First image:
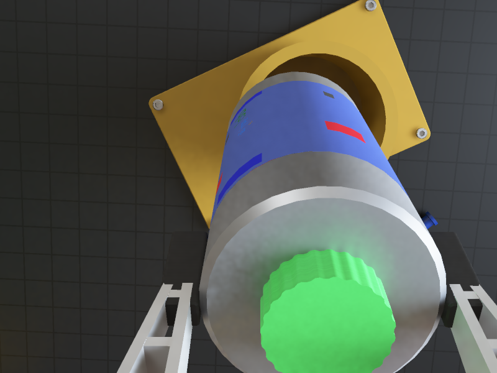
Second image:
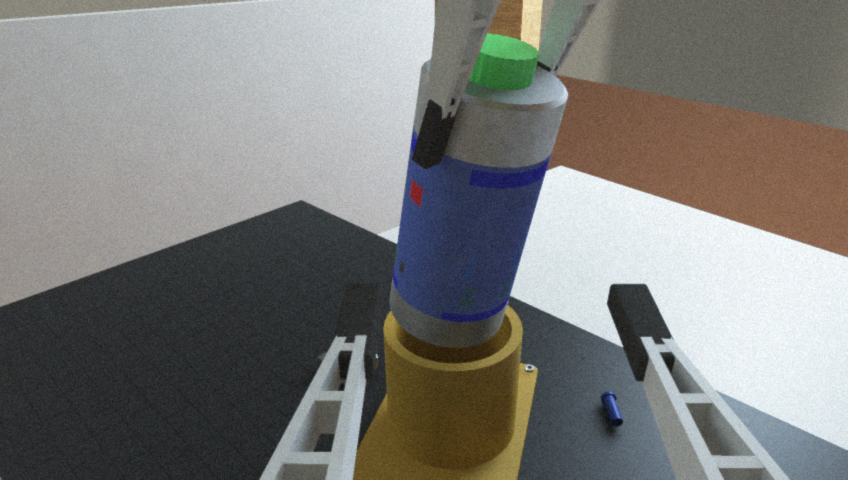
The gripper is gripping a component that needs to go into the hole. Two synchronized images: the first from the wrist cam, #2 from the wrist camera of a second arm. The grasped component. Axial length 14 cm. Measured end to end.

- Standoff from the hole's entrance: 20 mm
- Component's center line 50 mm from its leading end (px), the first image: (301, 180)
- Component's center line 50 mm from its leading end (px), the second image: (462, 231)
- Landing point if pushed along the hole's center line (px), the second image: (445, 338)
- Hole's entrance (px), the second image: (452, 325)
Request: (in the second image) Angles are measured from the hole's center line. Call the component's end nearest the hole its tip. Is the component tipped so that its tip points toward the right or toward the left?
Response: Its tip points toward the left.
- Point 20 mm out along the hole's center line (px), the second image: (453, 295)
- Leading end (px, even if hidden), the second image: (446, 308)
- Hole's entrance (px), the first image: (316, 123)
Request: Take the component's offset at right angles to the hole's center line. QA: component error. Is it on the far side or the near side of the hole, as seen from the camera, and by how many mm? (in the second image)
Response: Near side, 12 mm
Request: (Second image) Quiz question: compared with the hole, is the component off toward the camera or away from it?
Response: Toward it
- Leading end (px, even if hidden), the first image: (294, 138)
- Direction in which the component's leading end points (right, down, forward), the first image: [0.02, -0.39, 0.92]
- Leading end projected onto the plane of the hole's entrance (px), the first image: (291, 133)
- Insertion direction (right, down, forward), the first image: [0.01, -0.20, 0.98]
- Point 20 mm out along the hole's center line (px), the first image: (321, 127)
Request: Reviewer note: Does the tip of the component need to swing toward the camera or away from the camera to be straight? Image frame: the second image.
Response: The tip needs to swing 8° toward the camera.
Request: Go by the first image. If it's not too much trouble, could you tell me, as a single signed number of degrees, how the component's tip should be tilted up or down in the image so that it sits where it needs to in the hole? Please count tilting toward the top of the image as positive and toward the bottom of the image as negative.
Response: -12°
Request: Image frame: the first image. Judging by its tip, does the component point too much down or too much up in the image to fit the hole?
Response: up
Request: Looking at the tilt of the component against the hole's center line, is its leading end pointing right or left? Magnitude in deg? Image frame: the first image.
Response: Right, 1 degree
